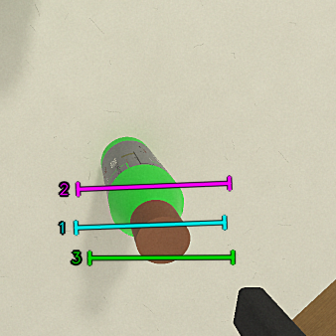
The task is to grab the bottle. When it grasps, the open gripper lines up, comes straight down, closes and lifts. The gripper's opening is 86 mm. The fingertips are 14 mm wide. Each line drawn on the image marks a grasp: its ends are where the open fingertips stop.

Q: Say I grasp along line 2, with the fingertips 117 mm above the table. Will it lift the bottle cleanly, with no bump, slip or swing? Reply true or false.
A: false
